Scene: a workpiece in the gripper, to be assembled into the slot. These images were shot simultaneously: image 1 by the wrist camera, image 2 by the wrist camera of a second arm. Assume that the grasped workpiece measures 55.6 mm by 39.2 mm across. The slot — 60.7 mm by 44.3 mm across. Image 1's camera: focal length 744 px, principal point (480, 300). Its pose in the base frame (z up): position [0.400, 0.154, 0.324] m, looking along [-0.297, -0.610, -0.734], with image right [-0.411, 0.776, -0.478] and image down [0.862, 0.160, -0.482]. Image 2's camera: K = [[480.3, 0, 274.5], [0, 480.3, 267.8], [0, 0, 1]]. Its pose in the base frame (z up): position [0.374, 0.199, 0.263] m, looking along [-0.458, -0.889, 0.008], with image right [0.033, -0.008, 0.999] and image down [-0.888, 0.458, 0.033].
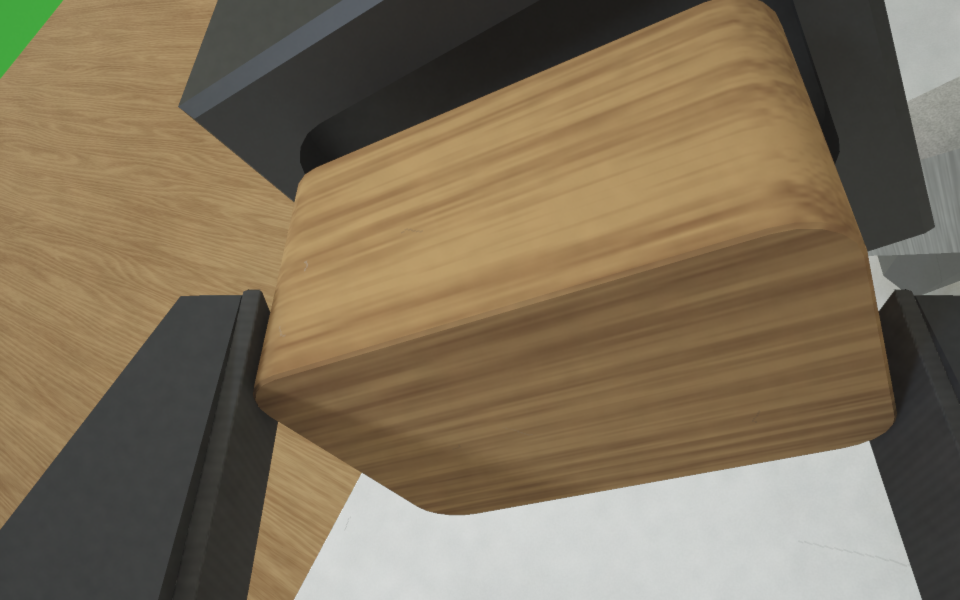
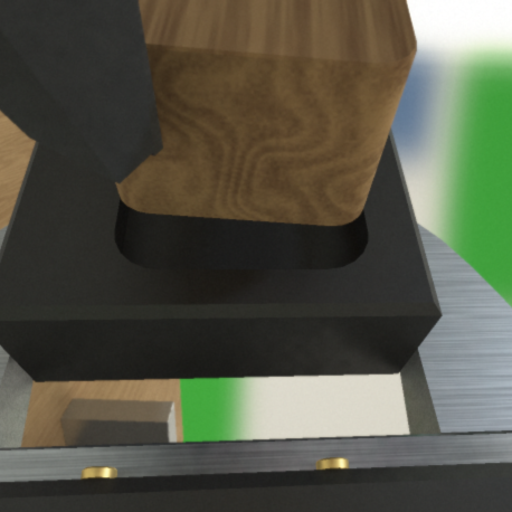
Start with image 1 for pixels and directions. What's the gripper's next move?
Turn the workpiece 5° counterclockwise, as seen from its back end. Then guide it straight in.

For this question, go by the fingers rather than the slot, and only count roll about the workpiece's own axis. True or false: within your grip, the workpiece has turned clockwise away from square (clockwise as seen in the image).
False

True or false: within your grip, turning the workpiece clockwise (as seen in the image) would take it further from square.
False
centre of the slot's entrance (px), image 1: (567, 164)
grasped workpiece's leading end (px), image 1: (563, 209)
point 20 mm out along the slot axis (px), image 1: (578, 288)
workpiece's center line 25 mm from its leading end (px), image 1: (576, 392)
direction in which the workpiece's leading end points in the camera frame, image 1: [0.01, -0.81, 0.59]
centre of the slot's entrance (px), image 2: (242, 143)
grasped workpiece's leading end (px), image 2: (250, 106)
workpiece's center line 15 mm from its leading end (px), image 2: (253, 27)
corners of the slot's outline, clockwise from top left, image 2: (145, 51), (333, 58), (375, 268), (107, 269)
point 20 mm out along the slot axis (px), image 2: (244, 50)
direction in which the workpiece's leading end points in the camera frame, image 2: [-0.07, 0.56, 0.83]
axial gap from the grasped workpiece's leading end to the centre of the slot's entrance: 9 mm
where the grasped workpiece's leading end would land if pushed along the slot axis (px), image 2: (249, 142)
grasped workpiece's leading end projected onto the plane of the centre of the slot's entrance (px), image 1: (559, 158)
